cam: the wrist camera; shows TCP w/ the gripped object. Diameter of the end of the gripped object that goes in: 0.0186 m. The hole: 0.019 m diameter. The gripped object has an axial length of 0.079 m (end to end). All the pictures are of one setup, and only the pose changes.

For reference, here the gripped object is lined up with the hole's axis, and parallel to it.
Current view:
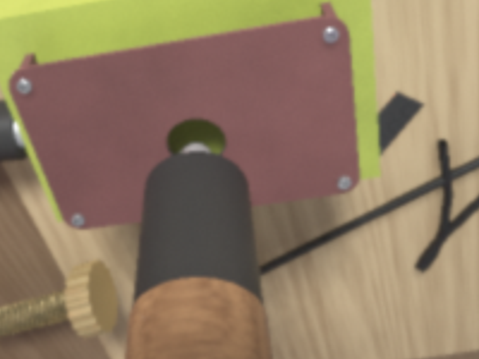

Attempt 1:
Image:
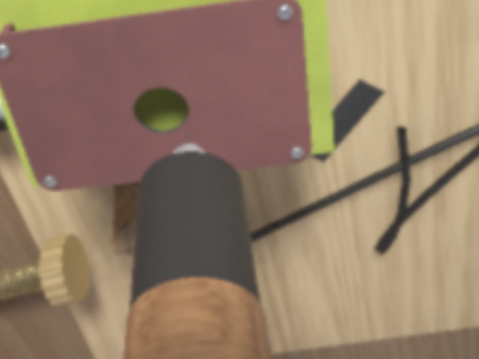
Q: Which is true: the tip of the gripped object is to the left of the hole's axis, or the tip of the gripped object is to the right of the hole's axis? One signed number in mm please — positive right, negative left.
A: +10
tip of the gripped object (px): (189, 154)

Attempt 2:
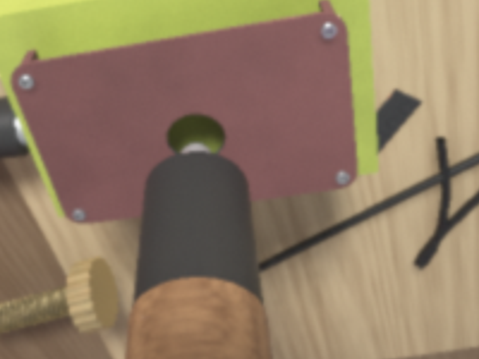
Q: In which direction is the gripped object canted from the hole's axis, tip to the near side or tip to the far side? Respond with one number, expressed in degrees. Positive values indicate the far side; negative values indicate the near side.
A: 0
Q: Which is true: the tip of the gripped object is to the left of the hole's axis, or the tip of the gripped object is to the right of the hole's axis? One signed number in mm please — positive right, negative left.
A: 0
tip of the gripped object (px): (196, 154)

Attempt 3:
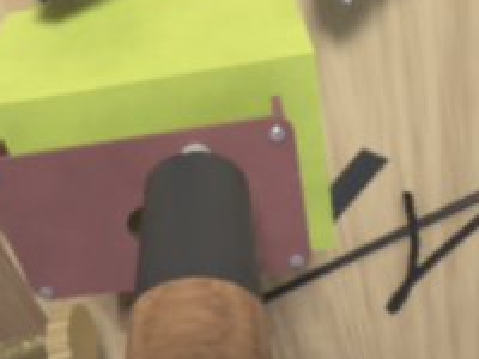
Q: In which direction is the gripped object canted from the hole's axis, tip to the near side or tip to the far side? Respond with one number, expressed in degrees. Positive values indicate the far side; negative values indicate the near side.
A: 0
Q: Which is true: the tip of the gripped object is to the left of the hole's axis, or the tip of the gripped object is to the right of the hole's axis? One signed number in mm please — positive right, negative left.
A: +12
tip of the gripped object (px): (196, 154)
